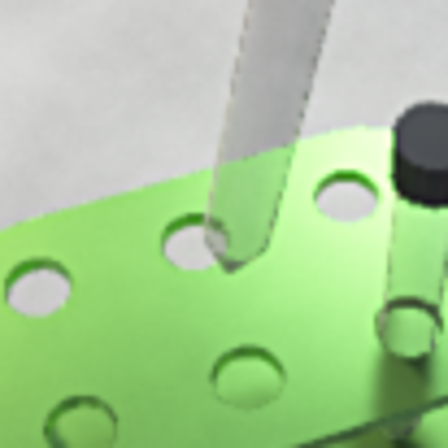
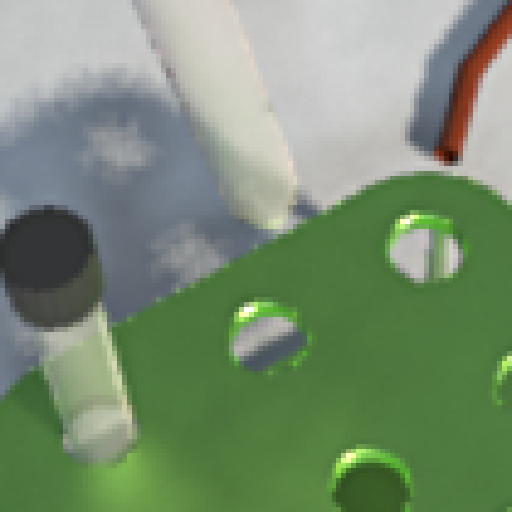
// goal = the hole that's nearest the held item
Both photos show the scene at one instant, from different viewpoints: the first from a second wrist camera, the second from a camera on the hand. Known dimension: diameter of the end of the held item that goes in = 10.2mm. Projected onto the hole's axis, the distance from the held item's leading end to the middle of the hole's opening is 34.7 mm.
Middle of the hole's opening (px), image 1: [248, 377]
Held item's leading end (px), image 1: [229, 267]
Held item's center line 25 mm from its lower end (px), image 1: [252, 165]
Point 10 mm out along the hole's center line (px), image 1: [246, 349]
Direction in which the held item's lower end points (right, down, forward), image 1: [-0.16, 0.66, 0.73]
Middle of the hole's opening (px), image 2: [268, 338]
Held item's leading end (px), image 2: [274, 221]
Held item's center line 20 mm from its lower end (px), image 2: [244, 149]
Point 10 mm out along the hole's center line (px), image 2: [266, 307]
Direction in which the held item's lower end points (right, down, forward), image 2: [0.32, 0.53, 0.79]
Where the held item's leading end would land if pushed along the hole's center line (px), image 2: [282, 338]
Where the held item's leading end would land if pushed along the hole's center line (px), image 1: [236, 374]

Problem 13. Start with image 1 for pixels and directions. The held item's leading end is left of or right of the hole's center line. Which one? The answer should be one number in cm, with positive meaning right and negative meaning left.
-0.2

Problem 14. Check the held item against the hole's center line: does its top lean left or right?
Right

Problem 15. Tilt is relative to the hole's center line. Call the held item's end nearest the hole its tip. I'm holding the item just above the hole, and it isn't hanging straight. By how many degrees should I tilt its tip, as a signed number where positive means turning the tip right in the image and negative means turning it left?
9°
